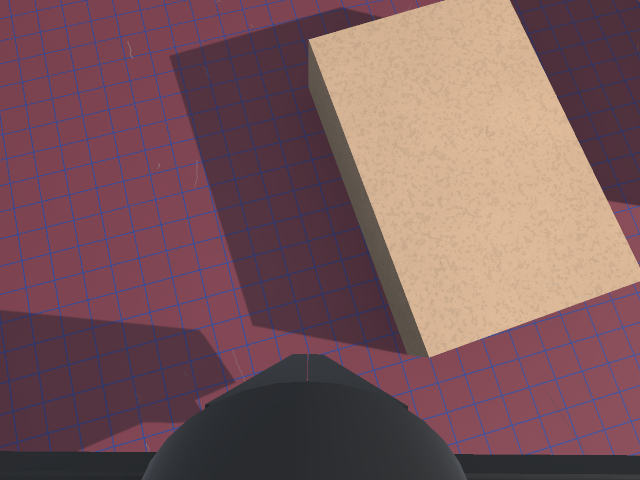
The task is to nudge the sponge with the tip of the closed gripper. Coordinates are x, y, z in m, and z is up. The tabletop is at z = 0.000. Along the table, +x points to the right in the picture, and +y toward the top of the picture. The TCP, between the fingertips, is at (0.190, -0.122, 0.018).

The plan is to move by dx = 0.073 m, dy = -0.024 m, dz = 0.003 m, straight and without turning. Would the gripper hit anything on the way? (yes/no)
no

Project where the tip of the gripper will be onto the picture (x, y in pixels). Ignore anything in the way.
(578, 472)

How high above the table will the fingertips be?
0.021 m
